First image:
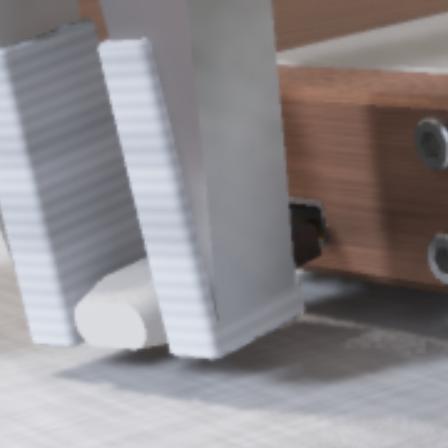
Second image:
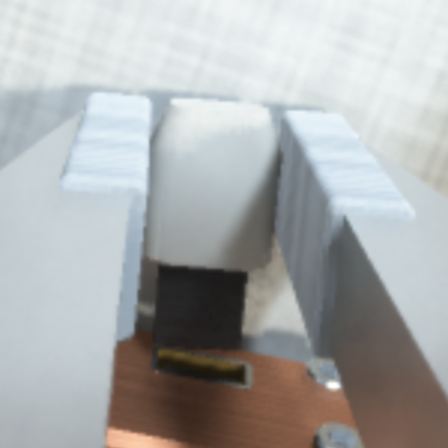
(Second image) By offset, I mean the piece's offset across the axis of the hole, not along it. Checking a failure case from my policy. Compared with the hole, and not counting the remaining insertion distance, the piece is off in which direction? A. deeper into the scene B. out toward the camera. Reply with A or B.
A
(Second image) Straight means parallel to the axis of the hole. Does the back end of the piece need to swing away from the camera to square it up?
No
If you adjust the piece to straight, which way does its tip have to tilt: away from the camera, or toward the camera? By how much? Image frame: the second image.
Away from the camera, 5 degrees
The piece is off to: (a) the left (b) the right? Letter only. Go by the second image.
a
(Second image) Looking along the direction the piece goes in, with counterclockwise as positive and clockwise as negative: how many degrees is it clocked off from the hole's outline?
3°
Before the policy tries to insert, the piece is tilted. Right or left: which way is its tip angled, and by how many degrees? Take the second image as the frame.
Right, 6 degrees
